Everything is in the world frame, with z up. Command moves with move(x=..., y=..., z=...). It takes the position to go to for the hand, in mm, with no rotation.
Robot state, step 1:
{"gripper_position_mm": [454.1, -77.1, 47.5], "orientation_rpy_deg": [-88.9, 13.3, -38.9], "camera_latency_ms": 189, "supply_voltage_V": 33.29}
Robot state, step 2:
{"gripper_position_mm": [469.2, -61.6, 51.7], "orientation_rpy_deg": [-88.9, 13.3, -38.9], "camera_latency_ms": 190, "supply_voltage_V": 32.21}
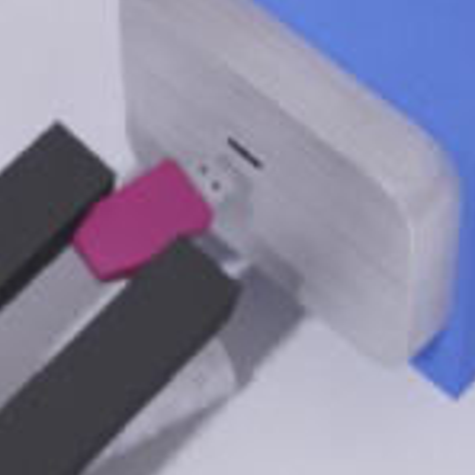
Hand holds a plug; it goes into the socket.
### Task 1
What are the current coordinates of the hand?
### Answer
[469.2, -61.6, 51.7]
